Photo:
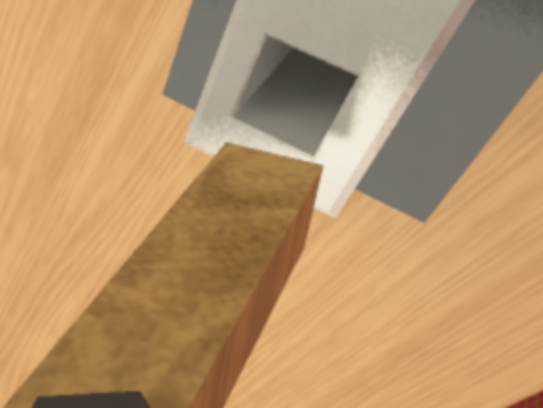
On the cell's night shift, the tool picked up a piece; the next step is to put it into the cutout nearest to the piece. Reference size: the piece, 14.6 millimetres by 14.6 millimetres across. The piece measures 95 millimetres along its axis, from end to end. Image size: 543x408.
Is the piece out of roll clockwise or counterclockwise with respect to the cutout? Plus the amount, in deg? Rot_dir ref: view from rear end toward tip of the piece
counterclockwise, 14.6 deg

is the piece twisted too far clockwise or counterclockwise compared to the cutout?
counterclockwise

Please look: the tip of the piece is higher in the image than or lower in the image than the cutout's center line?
lower

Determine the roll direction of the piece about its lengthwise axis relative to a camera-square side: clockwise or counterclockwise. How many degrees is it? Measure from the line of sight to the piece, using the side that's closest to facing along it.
counterclockwise, 19.4 deg

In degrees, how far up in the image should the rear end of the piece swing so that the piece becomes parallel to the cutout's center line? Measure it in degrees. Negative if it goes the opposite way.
0.0

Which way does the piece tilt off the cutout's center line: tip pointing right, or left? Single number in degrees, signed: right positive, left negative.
0.0

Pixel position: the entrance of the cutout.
(290, 99)

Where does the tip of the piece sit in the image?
(267, 192)

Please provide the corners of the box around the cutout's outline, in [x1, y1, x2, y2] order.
[231, 36, 357, 158]

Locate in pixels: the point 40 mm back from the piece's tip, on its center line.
(157, 362)

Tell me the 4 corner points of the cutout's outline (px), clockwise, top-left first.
(266, 36), (357, 77), (313, 158), (231, 118)

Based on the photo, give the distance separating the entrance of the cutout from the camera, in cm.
12.0 cm

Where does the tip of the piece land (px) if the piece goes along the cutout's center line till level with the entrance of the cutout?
(306, 134)

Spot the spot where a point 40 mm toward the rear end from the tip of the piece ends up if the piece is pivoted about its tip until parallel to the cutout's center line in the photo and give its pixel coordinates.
(157, 362)
